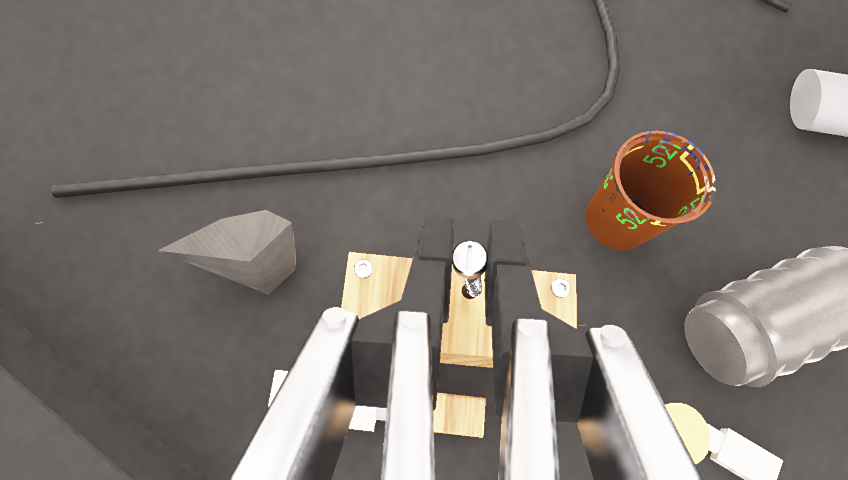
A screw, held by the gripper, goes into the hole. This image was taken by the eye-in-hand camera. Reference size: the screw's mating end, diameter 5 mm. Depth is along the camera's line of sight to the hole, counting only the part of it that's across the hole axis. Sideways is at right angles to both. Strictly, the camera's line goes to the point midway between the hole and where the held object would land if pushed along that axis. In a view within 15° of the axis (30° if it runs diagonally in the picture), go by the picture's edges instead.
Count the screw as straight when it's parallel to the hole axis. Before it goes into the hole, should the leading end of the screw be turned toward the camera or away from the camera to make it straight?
toward
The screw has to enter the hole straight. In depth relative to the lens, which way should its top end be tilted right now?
Away from the lens
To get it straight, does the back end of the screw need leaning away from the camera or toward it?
Away from the camera
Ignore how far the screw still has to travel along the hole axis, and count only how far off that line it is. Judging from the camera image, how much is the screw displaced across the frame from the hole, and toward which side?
1.1 mm toward the right
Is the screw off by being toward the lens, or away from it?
Toward the lens, 0.6 mm.
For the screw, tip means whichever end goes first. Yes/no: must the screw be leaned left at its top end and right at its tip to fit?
no
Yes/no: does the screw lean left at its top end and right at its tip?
yes
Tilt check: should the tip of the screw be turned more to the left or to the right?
left
